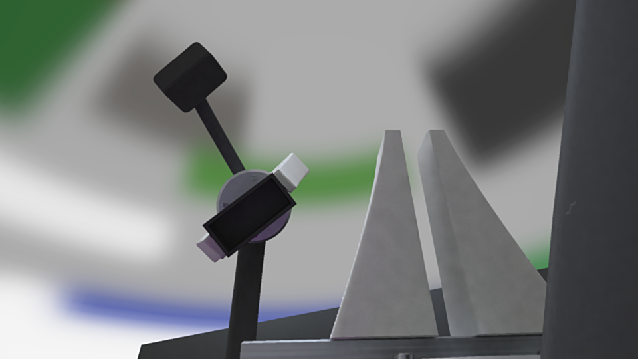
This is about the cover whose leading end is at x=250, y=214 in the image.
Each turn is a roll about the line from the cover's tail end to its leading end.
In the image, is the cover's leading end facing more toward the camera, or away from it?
Toward

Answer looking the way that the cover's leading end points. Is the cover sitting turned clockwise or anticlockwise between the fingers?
Anticlockwise
